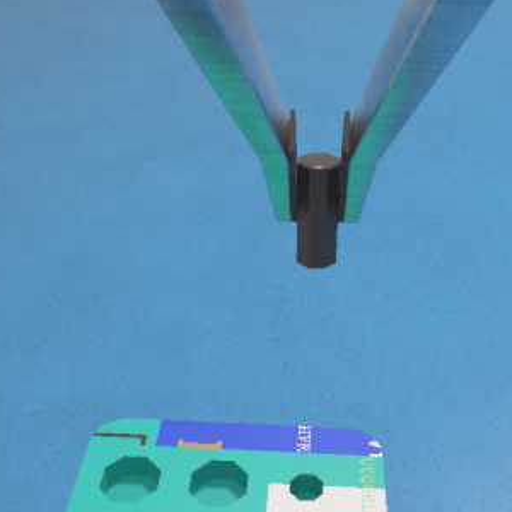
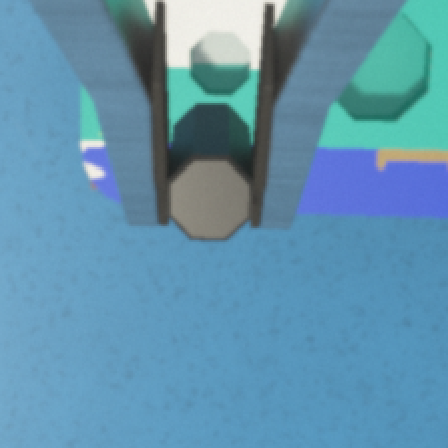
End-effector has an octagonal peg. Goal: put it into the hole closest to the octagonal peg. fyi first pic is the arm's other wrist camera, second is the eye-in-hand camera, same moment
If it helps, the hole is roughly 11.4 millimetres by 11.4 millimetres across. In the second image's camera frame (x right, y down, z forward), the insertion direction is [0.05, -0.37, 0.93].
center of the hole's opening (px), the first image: (306, 487)
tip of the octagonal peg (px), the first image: (316, 260)
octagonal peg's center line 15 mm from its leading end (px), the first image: (317, 204)
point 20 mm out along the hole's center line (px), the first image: (309, 447)
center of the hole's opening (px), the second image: (220, 63)
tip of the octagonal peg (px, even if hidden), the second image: (211, 140)
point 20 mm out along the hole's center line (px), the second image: (217, 73)
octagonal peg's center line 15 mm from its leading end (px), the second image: (210, 173)
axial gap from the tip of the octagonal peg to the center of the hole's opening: 8.86 cm
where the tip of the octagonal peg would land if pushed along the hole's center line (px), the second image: (226, 77)
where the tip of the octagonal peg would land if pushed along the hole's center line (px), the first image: (303, 481)
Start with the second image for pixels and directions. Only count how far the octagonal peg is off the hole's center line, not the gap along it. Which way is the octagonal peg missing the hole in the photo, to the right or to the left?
It's missing it to the right.
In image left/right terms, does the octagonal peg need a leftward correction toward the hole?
Yes
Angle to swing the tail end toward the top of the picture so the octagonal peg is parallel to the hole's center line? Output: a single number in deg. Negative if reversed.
7
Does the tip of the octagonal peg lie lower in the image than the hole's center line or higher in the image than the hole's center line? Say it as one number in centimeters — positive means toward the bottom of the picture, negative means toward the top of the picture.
0.23
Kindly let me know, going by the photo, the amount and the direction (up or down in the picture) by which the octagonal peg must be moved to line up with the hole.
Up, 2.3 mm
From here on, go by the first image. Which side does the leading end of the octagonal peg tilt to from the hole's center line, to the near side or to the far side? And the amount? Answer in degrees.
7 deg to the near side
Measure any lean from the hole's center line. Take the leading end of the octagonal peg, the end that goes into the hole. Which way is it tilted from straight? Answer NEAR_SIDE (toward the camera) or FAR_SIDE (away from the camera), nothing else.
NEAR_SIDE
